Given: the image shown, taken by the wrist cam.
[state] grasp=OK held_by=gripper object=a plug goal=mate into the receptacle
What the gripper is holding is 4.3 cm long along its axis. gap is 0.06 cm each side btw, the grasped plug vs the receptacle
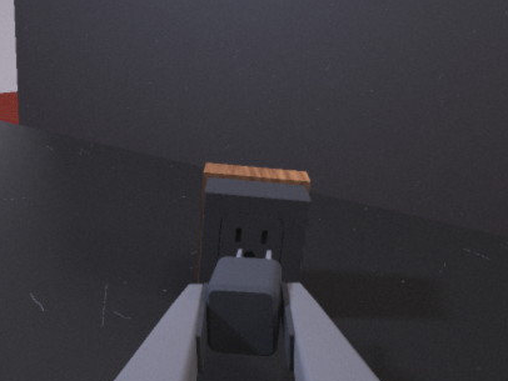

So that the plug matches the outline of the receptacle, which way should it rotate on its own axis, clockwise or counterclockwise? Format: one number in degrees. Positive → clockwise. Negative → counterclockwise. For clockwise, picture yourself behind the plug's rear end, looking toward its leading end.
+6
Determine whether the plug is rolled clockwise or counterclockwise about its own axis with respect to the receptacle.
counterclockwise
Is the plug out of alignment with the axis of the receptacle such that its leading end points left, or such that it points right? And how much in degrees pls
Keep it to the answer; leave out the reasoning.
8 deg right
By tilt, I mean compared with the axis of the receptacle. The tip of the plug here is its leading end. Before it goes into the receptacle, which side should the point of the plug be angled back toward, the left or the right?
It should be angled back toward the left.
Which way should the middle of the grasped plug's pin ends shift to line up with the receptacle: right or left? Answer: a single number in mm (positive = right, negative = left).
-1.7
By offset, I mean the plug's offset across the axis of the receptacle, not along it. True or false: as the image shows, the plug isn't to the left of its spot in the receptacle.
True
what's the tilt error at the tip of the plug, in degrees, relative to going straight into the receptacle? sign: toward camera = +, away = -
-2°
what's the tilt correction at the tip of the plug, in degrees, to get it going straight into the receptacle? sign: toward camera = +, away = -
+2°
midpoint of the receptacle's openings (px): (250,245)
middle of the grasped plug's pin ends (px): (254,266)
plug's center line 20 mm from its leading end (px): (249,289)
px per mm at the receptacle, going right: 2.0
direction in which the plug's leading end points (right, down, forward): [0.14, -0.25, 0.96]
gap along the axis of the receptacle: 20.6 mm
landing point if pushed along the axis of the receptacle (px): (253,245)
